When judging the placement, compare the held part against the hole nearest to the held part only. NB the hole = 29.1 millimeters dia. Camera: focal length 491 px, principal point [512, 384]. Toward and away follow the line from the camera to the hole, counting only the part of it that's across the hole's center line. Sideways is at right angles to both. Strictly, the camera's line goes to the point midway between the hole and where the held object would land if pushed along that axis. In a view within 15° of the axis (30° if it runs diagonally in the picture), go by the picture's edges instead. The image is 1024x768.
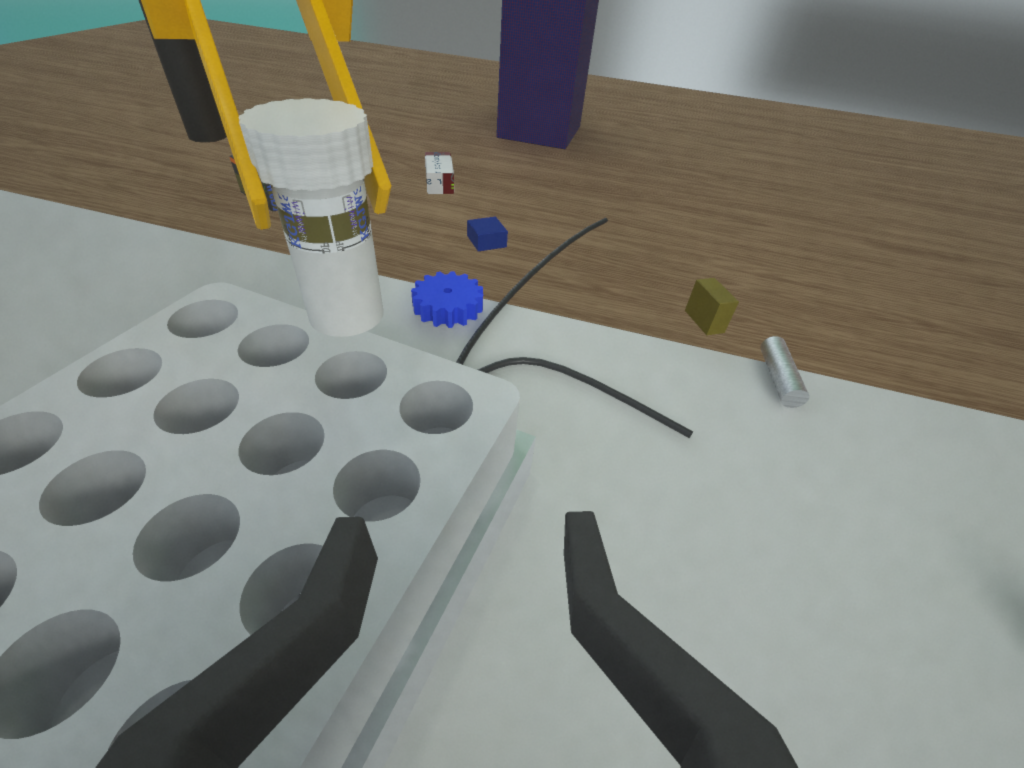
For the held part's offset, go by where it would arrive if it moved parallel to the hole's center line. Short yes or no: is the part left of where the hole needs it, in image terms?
No
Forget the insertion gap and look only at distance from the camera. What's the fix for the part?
Move it away from the camera.
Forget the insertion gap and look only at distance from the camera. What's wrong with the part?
Too close to the camera.
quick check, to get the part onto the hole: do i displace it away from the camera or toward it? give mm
away from the camera, 3.5 mm
